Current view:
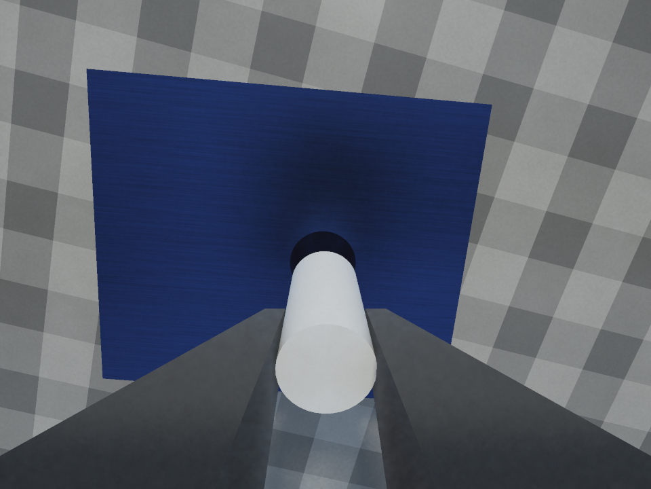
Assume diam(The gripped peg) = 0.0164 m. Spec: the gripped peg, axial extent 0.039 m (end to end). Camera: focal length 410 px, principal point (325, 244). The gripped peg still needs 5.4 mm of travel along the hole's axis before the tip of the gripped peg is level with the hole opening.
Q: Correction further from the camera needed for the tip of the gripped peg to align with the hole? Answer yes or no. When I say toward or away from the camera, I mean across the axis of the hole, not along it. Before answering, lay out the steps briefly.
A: Tip at (324, 282), hole at (322, 263)
Gap along the axis ≈ 5.4 mm
Pushed straight in, it lands at (324, 275)
Its miss has a component of 12.1 px further from the camera
Scale that way ≈ 3.63 px/mm
Offset = 12.1 / 3.63 = 3.3 mm
Final answer: No
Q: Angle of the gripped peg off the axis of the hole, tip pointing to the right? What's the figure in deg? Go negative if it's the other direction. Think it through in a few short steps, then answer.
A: Tip at (324, 282)
30 mm back along its center line: (325, 342)
If it were straight, that would be at (323, 336)
The difference has a component of 1.9 px to the right
At about 5.51 px/mm, that's 1.9 / 5.51 = 0.3 mm
Its rear end leans asin(0.3 / 30) = 1° that way, so its tip points to the left
Final answer: -1
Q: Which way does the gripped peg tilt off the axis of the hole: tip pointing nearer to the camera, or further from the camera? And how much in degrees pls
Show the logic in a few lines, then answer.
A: If it were straight, the gripped peg would be seen about 19° from end-on
It's seen about 21° from end-on
Its rear end leans 21 - 19 = 2° further from the camera, so its tip points nearer to the camera
Final answer: Nearer, 2°
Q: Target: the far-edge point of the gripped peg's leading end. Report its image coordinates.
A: (323, 312)
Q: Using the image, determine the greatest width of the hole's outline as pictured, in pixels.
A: 66 px
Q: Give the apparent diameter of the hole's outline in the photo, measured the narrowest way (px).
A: 63 px
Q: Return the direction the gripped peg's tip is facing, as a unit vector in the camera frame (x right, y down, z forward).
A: [-0.01, -0.27, 0.96]
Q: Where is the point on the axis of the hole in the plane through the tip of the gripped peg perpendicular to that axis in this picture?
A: (322, 269)
